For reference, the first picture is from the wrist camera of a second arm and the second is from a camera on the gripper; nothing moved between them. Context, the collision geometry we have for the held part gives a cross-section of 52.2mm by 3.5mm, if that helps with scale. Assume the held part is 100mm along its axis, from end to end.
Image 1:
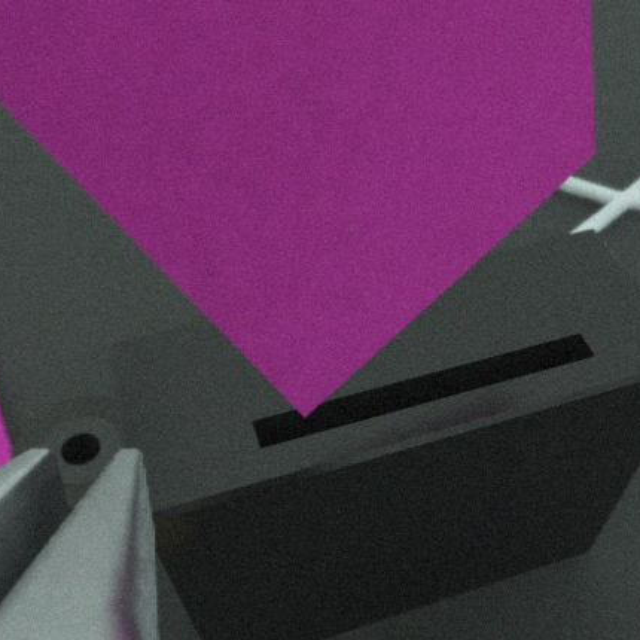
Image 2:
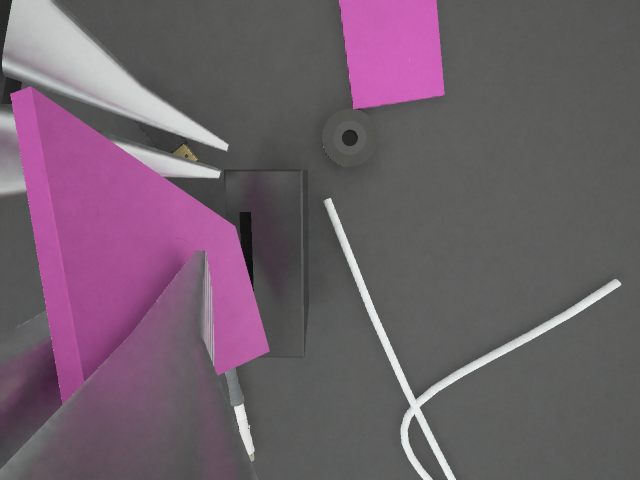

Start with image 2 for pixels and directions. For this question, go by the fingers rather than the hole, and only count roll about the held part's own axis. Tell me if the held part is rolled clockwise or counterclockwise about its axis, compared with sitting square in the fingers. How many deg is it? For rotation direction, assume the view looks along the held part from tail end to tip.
counterclockwise, 18°
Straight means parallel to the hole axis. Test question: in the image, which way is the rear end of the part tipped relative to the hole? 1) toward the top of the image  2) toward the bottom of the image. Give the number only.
1
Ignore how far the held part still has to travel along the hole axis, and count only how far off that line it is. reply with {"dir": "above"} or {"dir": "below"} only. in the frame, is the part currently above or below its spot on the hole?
{"dir": "below"}
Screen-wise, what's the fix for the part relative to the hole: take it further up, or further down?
Take it further up on the screen.
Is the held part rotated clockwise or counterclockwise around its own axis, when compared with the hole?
counterclockwise
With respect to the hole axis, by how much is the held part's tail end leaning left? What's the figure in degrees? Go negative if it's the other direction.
5
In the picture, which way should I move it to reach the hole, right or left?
left
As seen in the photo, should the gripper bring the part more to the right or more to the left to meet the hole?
It should bring it more to the left.
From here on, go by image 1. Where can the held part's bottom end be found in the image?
(442, 278)
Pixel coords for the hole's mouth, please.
(429, 387)
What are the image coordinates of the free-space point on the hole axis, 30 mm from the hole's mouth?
(449, 230)
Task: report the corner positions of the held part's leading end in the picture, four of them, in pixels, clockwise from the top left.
(290, 401), (575, 142), (595, 155), (305, 418)
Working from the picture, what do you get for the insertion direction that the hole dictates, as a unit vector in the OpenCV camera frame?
[-0.01, 0.56, 0.83]
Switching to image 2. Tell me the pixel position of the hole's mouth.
(247, 271)
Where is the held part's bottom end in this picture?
(248, 288)
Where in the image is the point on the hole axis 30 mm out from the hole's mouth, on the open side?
(231, 292)
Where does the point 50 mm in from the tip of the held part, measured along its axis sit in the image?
(195, 277)
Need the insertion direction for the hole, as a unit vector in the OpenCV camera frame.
[0.00, -0.19, 0.98]
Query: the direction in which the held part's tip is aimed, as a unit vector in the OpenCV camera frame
[0.10, 0.17, 0.98]
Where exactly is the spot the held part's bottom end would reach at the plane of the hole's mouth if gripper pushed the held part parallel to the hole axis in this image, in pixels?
(255, 275)
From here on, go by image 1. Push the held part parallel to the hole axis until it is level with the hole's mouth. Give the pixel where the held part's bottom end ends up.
(431, 366)
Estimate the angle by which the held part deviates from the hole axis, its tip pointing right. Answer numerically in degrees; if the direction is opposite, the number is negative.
16
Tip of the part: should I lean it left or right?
Left.
